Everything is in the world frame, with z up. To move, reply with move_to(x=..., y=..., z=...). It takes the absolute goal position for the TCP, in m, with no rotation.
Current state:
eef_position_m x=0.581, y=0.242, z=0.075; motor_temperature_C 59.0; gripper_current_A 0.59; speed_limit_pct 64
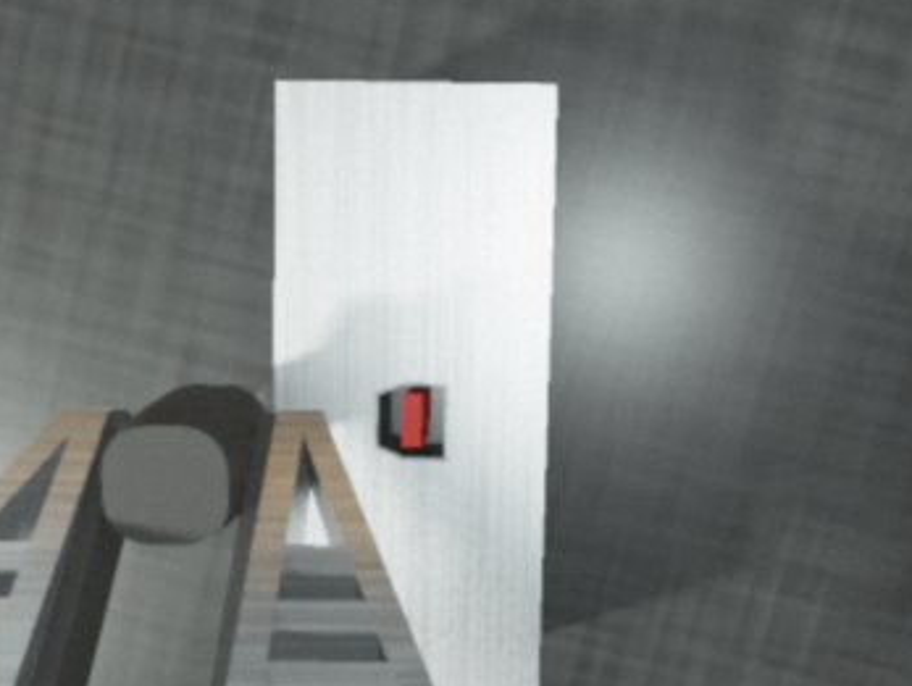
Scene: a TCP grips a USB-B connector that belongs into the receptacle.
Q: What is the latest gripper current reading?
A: 0.59 A
